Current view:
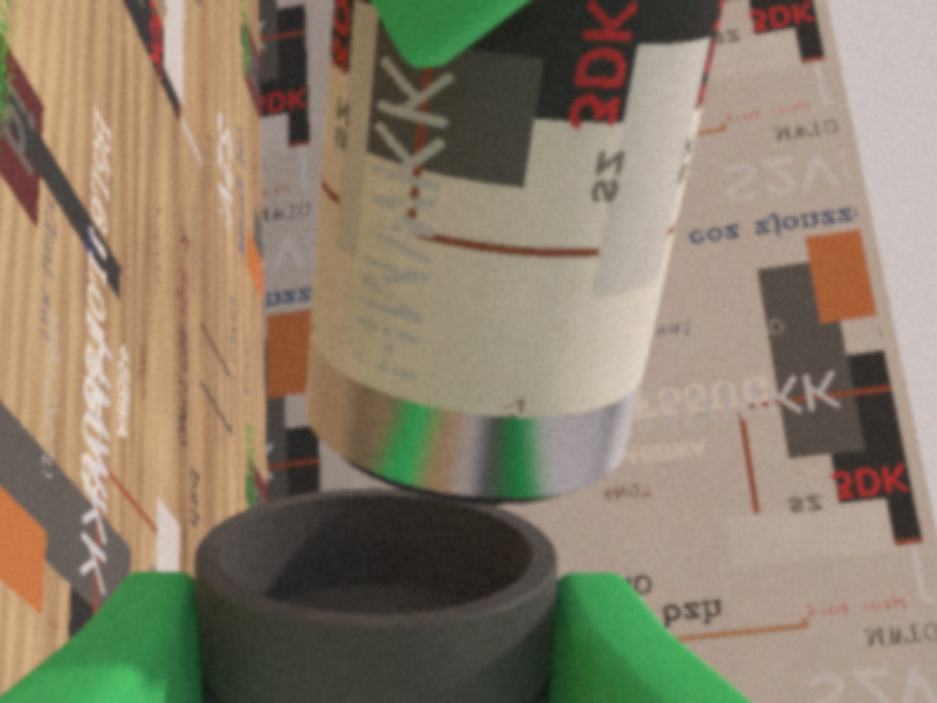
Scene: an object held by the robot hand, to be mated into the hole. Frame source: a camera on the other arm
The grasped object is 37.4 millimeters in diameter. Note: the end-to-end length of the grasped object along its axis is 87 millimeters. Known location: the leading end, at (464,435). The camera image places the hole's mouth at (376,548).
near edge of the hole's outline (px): (370,614)
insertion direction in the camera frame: [0.00, 0.90, 0.44]
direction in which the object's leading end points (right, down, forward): [-0.10, 0.82, 0.56]
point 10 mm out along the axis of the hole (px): (376,472)
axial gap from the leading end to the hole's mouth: 16.5 mm
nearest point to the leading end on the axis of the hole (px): (376,421)
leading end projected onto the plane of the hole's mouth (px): (460,565)
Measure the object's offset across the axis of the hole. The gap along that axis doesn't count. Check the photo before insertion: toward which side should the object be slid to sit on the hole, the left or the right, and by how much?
The left, 10.4 mm
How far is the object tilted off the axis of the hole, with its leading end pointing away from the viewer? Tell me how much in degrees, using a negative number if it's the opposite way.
8
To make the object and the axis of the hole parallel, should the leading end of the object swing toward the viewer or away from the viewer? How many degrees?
toward, 8°
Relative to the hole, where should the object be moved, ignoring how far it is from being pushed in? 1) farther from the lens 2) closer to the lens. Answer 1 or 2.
1
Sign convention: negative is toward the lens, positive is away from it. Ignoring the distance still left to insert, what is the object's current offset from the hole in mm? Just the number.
-5.1
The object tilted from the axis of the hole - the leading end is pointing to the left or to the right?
left
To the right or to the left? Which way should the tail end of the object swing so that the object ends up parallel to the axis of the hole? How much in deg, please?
left, 6°
